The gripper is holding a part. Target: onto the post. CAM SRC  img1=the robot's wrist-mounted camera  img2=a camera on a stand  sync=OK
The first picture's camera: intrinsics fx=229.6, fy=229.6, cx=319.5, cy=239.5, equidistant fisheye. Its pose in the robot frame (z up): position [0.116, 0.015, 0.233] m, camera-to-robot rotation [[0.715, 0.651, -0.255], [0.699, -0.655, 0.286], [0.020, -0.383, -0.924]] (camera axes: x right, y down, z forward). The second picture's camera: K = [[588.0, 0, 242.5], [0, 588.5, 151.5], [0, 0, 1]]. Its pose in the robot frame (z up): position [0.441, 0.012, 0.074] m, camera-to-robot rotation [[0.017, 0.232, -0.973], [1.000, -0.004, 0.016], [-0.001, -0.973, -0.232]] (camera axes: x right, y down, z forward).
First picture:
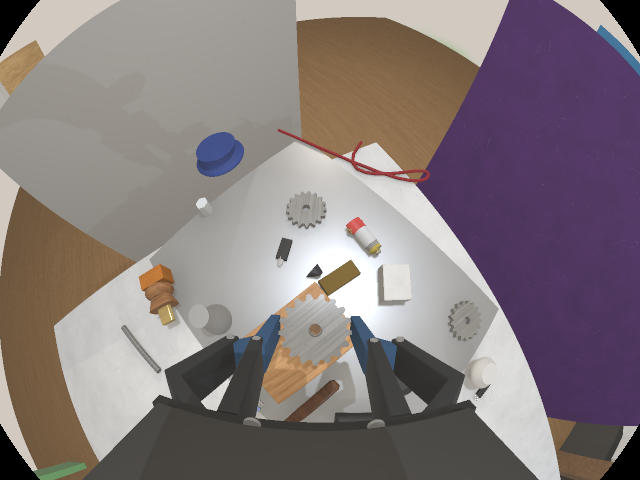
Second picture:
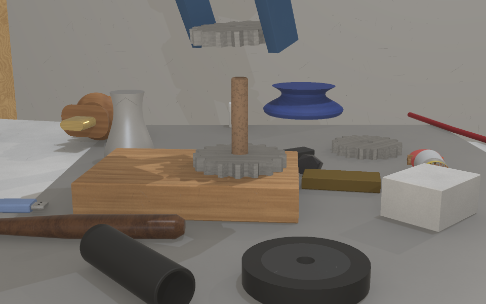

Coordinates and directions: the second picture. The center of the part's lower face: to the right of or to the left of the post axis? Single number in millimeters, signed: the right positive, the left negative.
0.0
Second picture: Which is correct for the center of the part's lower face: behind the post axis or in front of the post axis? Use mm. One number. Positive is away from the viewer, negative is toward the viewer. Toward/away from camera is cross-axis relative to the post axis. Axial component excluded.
0.0
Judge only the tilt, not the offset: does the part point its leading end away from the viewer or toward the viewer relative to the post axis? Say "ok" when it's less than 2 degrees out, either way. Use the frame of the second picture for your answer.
Away
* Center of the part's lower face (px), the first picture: [315, 329]
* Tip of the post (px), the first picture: [315, 329]
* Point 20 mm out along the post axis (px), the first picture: [315, 329]
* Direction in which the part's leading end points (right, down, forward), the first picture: [-0.04, 0.29, 0.96]
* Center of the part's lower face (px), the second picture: [239, 40]
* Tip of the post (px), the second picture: [239, 77]
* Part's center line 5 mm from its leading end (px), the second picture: [238, 30]
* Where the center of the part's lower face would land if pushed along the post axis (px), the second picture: [239, 77]
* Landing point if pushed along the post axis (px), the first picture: [315, 329]
